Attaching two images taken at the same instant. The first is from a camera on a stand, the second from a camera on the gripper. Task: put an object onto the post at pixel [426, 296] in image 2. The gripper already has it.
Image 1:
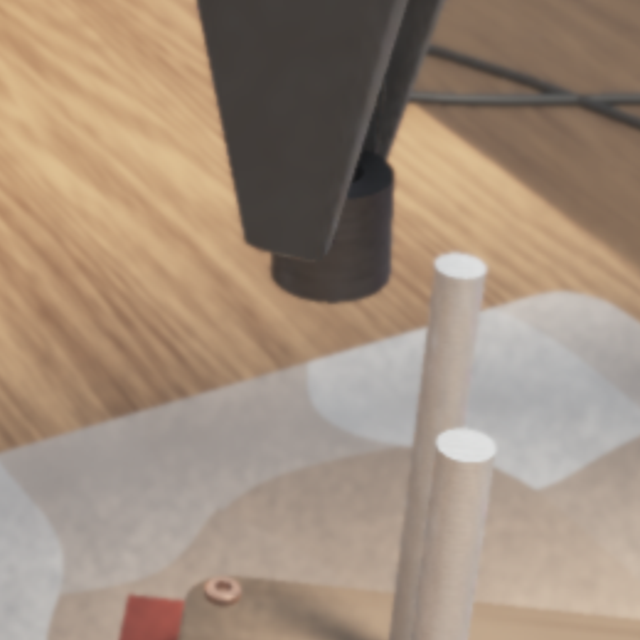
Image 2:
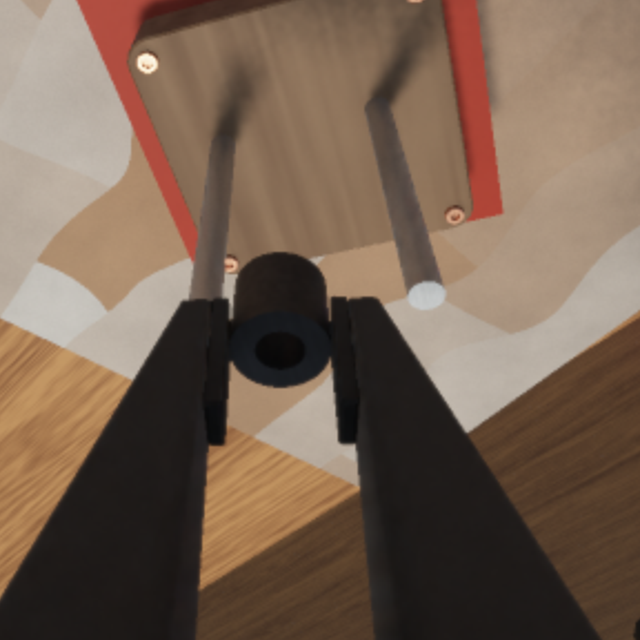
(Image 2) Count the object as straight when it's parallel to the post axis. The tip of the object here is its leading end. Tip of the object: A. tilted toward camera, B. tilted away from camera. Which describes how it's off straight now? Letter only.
B
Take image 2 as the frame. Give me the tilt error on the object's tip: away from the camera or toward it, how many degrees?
Away from the camera, 3°
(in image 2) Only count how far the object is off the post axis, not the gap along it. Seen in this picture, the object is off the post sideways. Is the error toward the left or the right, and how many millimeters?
Toward the left, 22.6 mm
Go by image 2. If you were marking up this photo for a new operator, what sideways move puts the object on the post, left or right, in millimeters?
Right, 22.6 mm
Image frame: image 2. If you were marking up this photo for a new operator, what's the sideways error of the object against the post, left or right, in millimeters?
Left, 22.6 mm
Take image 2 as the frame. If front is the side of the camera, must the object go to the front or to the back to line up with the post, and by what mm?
To the back, 14.0 mm.
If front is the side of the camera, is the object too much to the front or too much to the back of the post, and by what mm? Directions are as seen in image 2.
Too much to the front, 14.0 mm.
